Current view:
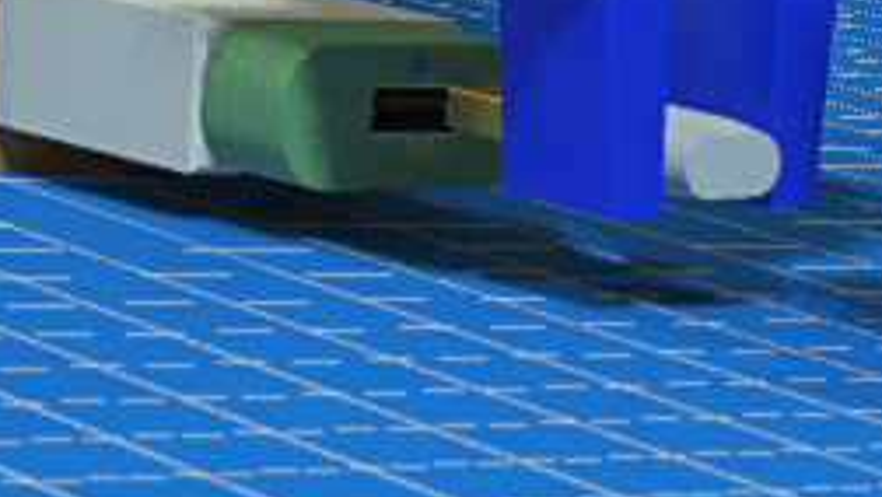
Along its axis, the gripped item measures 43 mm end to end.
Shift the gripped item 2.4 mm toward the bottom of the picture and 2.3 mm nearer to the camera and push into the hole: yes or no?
Yes. It's already straight, so go ahead.

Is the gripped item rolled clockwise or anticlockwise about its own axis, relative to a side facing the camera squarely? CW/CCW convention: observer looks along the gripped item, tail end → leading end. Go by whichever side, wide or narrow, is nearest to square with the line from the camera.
Anticlockwise
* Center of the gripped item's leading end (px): [487, 105]
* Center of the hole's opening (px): [415, 110]
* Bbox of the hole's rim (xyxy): [370, 87, 460, 133]
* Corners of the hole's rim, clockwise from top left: [373, 88], [460, 87], [457, 132], [370, 133]
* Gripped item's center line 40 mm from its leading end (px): [713, 161]
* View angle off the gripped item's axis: 39°
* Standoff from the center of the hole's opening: 9.5 mm
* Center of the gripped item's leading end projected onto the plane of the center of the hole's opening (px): [435, 93]
